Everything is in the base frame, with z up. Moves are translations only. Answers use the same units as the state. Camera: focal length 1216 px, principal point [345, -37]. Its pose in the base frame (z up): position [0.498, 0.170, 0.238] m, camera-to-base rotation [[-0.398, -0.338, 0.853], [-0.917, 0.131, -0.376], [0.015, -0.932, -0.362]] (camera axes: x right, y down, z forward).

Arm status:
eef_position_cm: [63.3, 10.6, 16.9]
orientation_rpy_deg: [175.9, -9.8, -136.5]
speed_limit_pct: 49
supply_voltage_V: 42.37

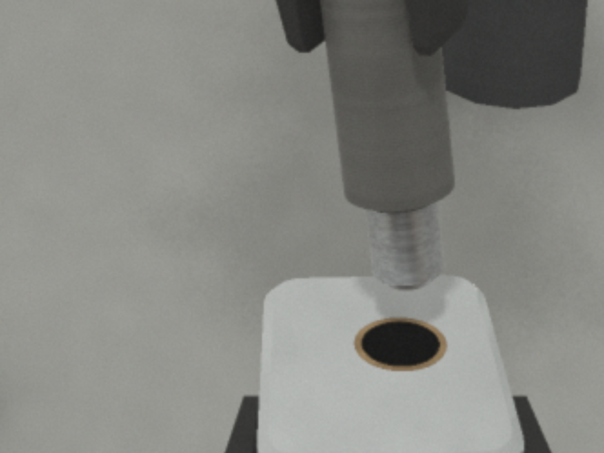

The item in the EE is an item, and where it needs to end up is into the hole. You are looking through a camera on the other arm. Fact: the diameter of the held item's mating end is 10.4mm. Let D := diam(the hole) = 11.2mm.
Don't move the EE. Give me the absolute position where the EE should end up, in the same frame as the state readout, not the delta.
[63.3, 10.6, 16.9]
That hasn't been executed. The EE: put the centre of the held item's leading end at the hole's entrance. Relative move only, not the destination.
[-0.4, 0.3, -0.8]
